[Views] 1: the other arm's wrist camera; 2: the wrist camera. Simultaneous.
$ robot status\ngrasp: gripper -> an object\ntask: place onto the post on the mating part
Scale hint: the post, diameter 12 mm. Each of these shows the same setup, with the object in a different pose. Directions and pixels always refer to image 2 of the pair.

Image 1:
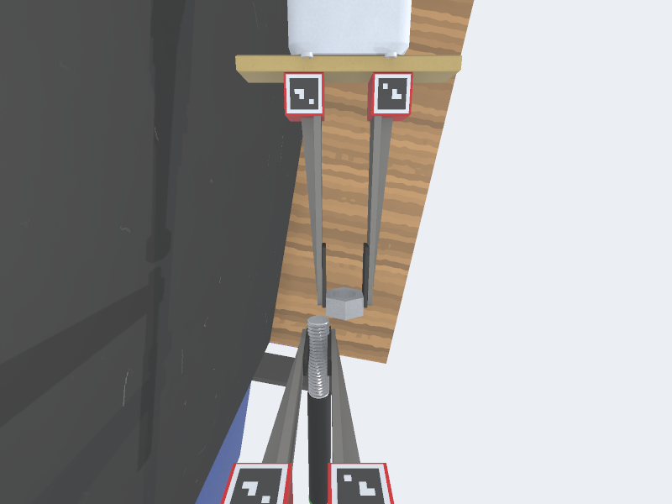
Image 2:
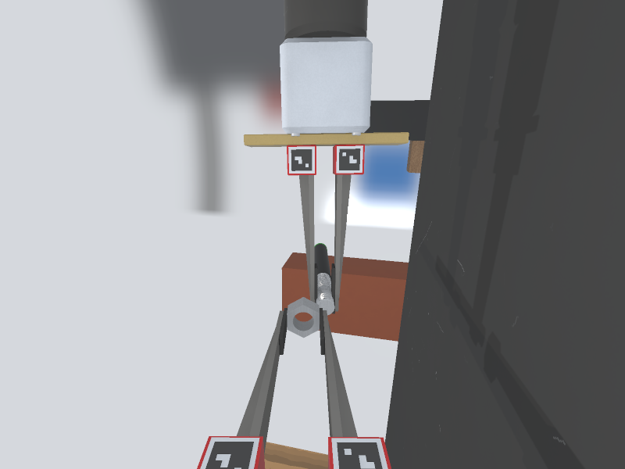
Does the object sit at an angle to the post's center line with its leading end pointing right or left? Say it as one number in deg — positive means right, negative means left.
0
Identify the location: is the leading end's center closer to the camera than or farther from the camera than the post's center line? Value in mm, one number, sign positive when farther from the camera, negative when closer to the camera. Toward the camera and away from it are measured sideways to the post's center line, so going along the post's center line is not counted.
1
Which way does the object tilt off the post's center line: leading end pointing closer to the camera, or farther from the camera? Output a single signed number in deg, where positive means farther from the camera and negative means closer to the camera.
0
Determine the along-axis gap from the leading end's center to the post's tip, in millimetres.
4 mm

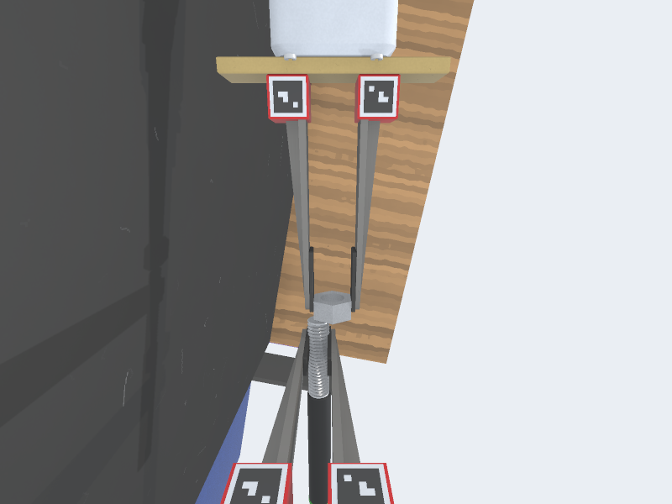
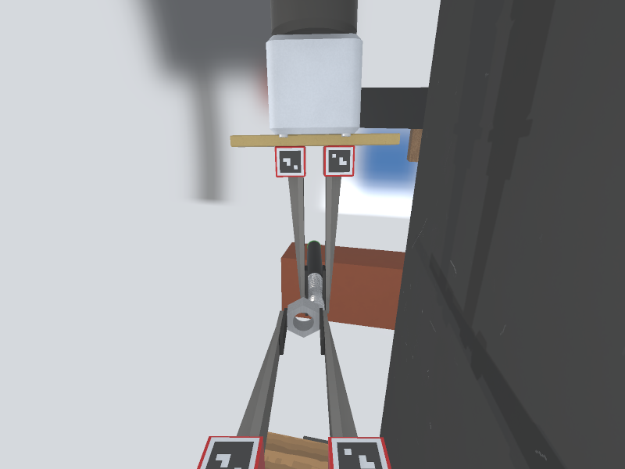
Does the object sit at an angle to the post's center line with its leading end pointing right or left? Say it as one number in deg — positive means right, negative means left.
0
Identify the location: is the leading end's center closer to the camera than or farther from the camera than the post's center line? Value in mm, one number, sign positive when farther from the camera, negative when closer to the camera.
0
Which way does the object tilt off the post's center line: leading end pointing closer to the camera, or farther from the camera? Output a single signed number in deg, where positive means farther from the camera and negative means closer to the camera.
0
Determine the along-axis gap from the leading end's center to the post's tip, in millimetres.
2 mm

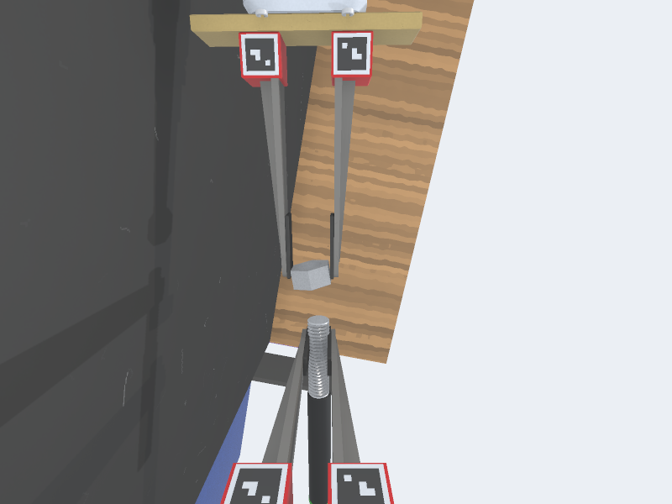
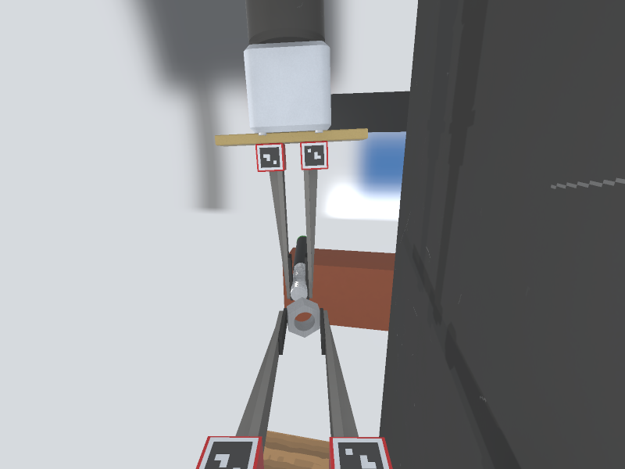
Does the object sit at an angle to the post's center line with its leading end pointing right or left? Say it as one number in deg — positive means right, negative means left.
-9
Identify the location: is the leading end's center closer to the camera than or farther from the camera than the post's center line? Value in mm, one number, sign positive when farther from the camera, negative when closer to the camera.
3
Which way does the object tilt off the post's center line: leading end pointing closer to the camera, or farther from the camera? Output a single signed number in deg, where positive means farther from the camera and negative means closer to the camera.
1
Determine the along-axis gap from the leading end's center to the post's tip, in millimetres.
19 mm

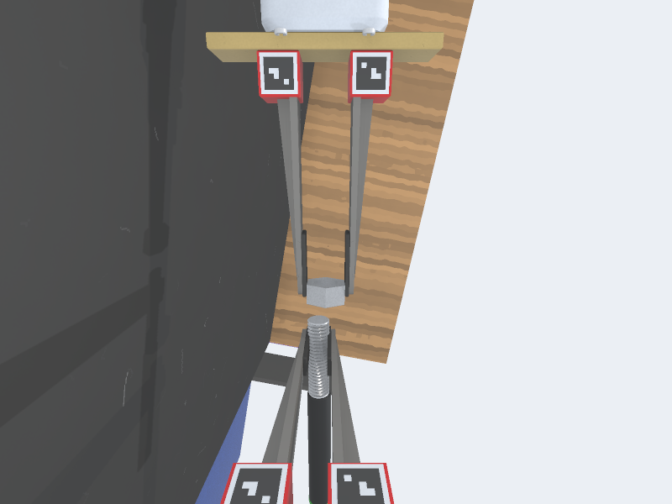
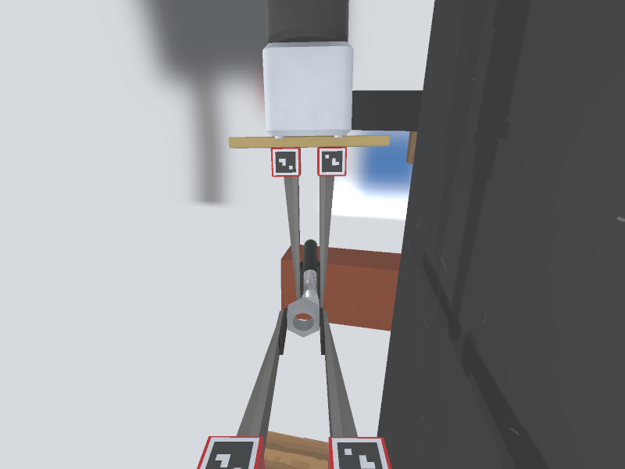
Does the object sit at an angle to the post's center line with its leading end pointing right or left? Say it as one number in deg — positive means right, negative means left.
1
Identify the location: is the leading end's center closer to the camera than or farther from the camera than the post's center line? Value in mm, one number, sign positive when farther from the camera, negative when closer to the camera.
0
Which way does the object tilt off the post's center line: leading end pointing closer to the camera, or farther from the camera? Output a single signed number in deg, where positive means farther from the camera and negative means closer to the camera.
-3
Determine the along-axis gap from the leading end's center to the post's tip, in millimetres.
11 mm

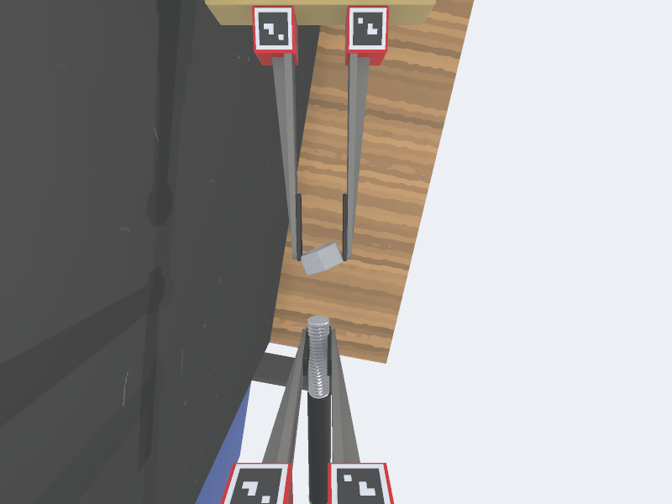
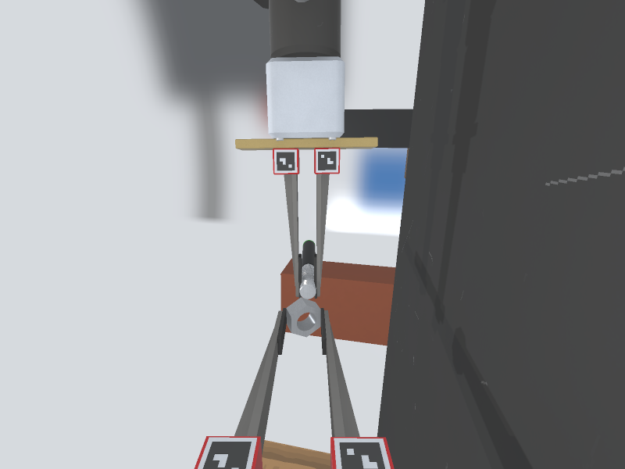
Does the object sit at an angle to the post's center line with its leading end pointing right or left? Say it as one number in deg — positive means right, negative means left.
-22
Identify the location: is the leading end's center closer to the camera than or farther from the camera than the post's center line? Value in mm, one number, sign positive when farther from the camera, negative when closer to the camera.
1
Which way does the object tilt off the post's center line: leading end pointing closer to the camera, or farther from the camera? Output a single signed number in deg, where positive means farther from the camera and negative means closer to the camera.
-4
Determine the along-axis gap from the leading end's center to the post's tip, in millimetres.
29 mm
